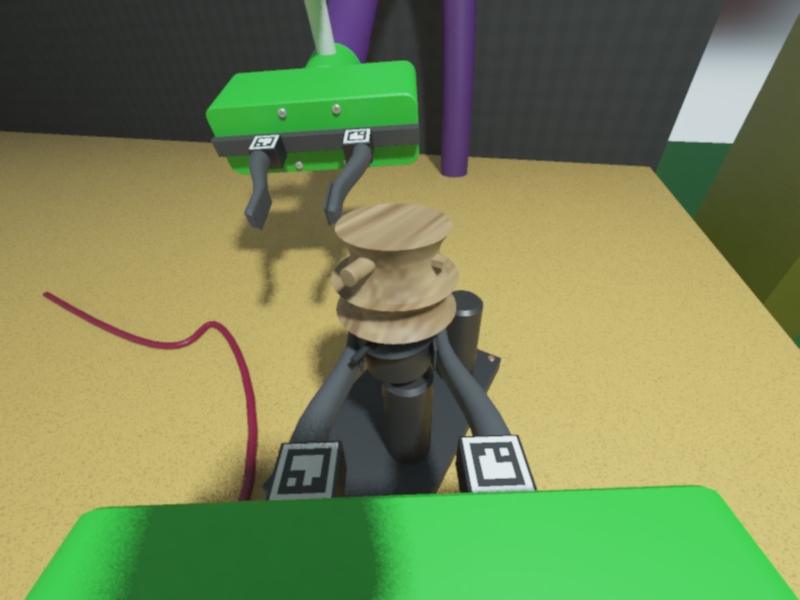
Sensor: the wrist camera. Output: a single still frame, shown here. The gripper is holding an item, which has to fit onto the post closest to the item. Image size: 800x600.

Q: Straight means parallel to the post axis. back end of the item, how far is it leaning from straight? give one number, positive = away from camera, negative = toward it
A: +2°
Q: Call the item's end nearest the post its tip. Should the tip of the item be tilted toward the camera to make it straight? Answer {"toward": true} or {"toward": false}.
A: {"toward": false}
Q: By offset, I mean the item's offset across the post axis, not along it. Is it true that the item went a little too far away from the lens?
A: Yes
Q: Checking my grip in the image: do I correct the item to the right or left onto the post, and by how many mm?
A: Right, 3.9 mm
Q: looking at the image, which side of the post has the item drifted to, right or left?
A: left
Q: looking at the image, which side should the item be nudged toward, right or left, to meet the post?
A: right
